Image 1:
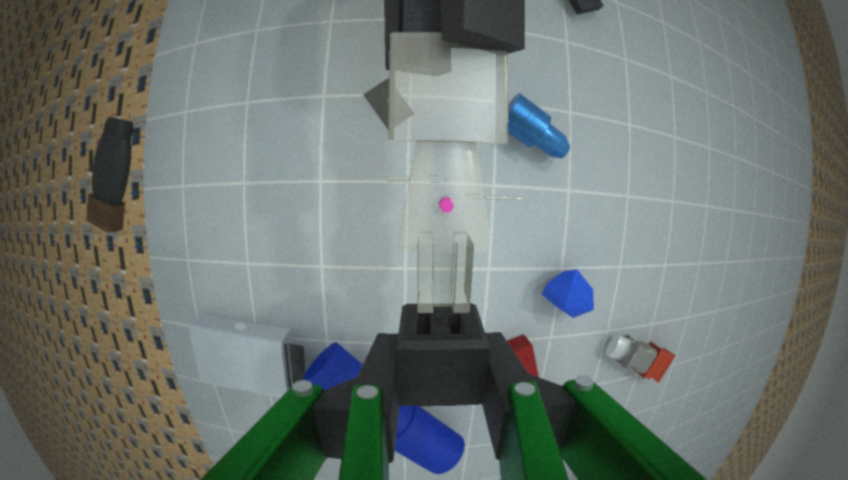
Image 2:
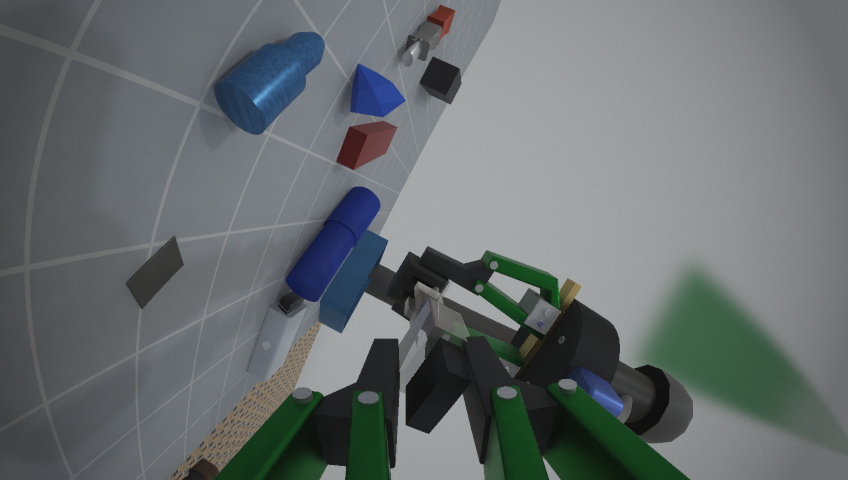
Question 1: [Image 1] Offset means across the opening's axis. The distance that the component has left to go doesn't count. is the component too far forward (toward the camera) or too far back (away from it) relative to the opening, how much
too far forward, 1.8 mm
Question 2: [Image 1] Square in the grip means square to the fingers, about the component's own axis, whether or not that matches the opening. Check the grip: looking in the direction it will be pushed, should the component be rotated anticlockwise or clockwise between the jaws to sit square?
It should be rotated anticlockwise between the jaws.
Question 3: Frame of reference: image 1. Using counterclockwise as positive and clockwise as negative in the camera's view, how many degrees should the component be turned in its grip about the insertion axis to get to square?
+31°
